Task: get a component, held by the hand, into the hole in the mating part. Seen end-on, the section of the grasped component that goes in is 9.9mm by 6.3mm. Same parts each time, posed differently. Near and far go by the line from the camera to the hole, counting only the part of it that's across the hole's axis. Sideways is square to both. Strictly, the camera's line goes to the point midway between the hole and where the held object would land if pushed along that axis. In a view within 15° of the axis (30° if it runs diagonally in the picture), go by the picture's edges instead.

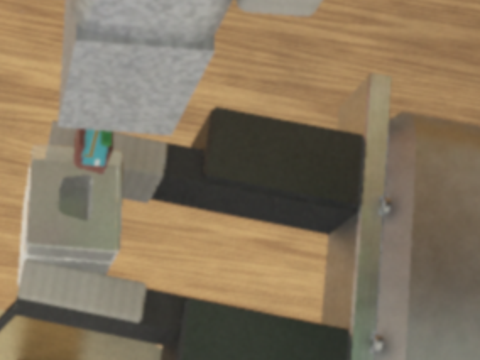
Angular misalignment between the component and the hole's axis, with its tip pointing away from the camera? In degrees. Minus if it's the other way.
0
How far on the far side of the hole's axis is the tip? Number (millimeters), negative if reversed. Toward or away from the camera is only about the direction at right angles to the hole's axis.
0.0
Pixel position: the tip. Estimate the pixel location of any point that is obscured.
[89, 151]

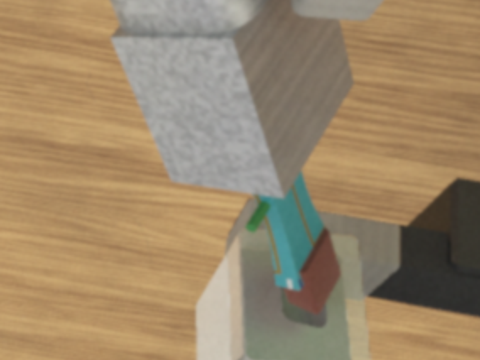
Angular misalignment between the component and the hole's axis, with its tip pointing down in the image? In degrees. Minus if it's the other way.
+23
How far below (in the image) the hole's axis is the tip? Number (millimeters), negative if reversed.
+0.2
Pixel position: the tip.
[313, 290]

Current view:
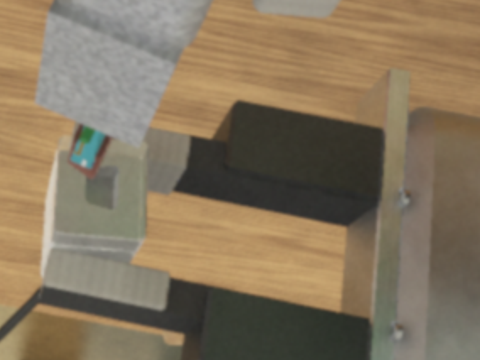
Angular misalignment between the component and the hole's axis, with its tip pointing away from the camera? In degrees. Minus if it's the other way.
0
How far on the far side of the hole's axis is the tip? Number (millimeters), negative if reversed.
-6.3
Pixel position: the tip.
[88, 153]

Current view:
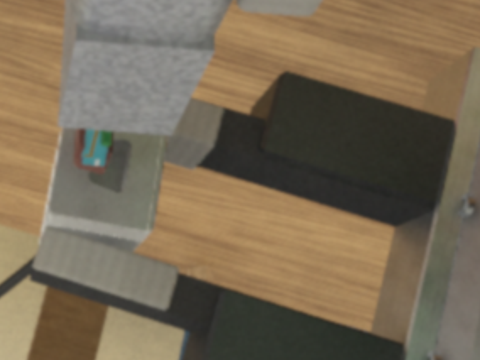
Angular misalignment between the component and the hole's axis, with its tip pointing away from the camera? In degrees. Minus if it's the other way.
-7
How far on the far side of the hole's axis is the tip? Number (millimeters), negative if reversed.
+0.6
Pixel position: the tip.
[89, 151]

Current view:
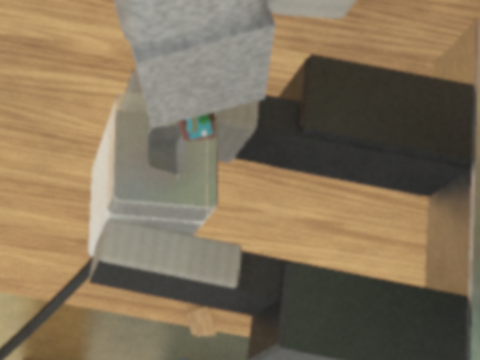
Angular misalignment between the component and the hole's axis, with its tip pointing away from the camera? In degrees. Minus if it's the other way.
+12
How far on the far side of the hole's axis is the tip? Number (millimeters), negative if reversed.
+4.4
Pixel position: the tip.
[194, 120]

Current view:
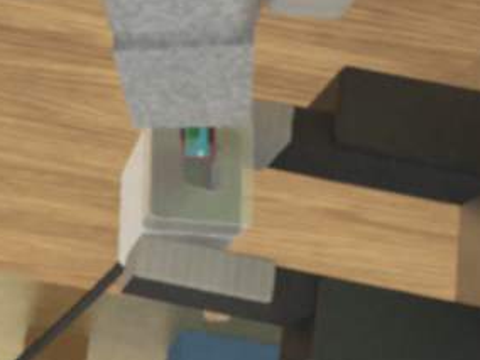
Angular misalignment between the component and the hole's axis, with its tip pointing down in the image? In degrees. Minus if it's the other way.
+1
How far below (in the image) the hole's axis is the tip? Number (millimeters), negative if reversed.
-1.9
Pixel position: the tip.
[199, 140]

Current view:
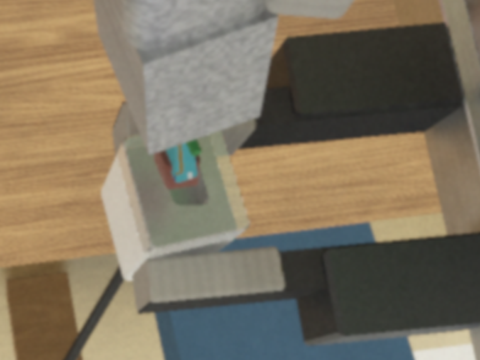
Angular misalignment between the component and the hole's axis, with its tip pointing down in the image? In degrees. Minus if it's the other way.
+9
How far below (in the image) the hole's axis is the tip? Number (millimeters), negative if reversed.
+0.5
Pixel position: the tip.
[175, 168]

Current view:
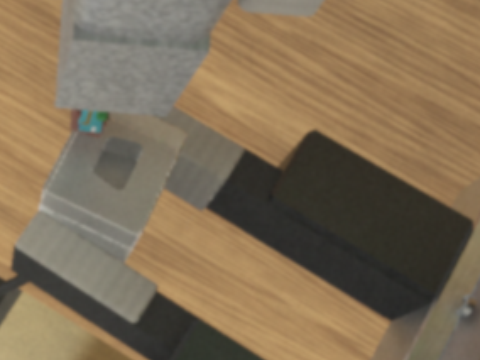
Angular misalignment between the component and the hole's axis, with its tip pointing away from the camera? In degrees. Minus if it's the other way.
+6
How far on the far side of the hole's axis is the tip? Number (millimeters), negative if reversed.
+7.5
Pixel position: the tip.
[86, 113]
